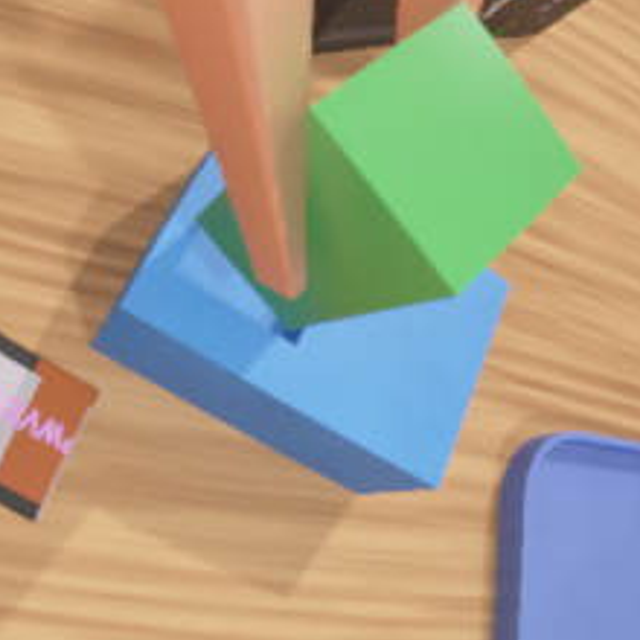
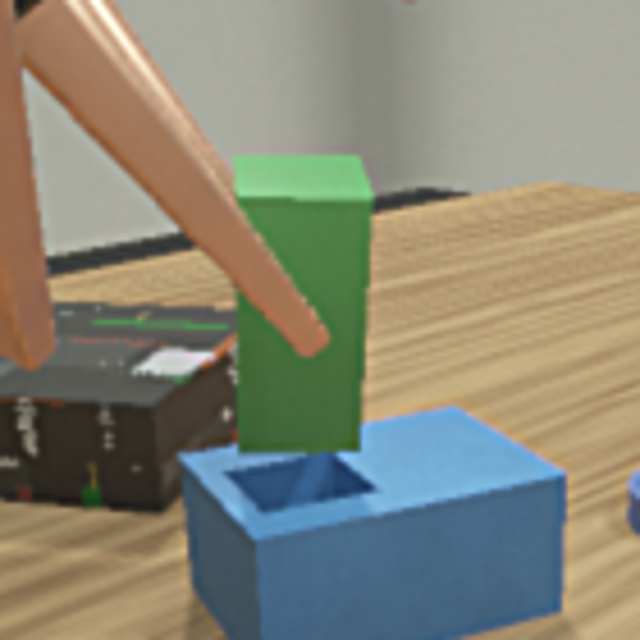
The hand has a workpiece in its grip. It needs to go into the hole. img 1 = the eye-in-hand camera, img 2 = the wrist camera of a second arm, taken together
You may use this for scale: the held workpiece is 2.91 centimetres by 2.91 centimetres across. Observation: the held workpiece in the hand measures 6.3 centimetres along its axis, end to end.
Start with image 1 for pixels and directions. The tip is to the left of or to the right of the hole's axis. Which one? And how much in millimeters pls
0.6 mm left
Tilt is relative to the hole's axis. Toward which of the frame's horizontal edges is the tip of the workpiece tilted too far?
Toward the top edge
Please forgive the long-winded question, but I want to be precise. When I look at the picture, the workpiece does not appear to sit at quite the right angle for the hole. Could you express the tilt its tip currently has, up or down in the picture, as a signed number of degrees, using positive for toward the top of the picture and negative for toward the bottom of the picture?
+9°
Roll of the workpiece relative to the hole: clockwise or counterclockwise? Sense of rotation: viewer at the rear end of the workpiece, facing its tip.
Clockwise
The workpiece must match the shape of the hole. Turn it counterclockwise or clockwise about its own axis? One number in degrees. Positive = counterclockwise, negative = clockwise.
18
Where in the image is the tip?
[293, 229]
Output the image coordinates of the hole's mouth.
[266, 251]
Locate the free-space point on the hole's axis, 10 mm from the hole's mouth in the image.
[285, 236]
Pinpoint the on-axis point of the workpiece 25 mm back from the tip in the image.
[342, 201]
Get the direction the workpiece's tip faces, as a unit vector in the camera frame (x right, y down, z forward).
[-0.50, -0.02, 0.86]
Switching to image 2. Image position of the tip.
[296, 424]
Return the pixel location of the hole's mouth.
[299, 481]
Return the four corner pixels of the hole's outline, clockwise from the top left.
[221, 471], [332, 451], [381, 490], [263, 514]
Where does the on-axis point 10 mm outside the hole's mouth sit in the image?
[297, 444]
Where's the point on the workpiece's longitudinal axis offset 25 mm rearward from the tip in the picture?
[298, 332]
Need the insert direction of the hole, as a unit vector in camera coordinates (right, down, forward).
[0.03, 0.93, 0.37]
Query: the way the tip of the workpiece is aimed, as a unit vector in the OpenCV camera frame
[-0.05, 0.86, 0.51]
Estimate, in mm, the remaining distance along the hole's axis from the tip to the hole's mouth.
15.6 mm
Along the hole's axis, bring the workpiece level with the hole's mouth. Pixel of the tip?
[299, 482]
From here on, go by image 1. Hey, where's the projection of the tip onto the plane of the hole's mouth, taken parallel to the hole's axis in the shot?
[264, 253]
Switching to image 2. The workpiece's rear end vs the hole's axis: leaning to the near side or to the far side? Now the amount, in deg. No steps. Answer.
10 degrees to the near side
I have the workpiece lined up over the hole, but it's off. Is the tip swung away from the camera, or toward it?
Away from the camera.
